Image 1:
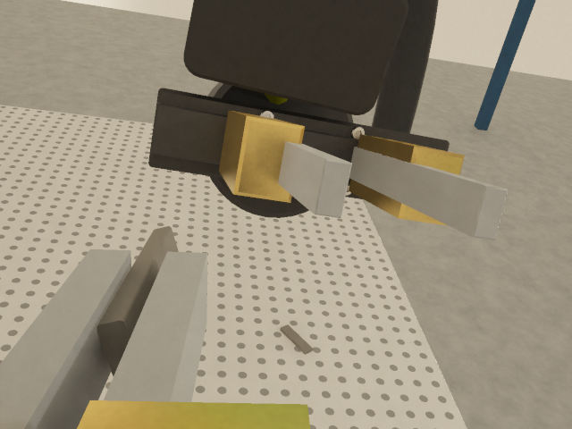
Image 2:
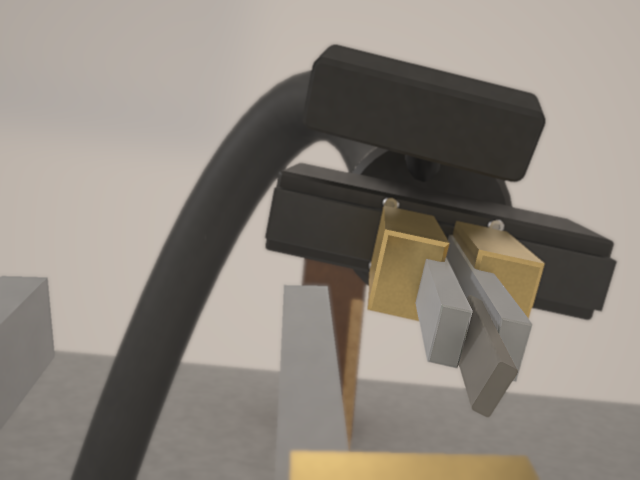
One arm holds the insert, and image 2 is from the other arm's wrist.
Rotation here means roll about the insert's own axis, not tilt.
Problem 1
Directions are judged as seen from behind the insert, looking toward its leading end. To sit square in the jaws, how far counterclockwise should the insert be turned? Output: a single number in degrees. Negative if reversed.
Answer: -15

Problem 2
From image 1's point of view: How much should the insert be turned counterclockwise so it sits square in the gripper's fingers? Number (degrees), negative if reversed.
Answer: -15

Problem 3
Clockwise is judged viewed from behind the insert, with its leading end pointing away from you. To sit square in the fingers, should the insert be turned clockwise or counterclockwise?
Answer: clockwise

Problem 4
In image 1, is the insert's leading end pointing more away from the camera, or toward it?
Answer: away

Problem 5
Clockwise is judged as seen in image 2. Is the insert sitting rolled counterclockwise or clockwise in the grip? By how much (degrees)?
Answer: clockwise, 15°
